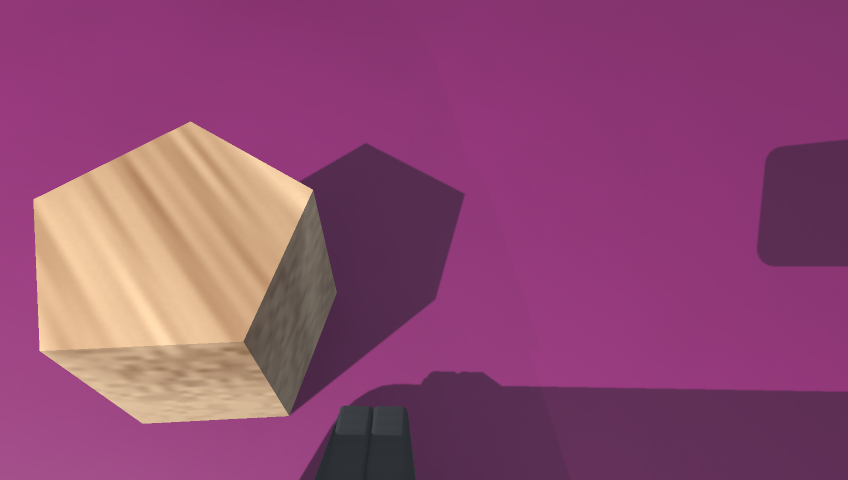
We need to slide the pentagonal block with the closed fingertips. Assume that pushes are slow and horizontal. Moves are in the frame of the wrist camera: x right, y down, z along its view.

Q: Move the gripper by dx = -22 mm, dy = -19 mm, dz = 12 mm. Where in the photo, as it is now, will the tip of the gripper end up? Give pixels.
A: [276, 347]

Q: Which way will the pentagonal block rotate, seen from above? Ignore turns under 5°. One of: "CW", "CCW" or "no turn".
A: no turn

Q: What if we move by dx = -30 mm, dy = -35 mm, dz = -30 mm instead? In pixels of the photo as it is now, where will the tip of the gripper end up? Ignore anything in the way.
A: [136, 293]

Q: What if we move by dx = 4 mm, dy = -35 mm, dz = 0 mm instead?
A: [397, 277]
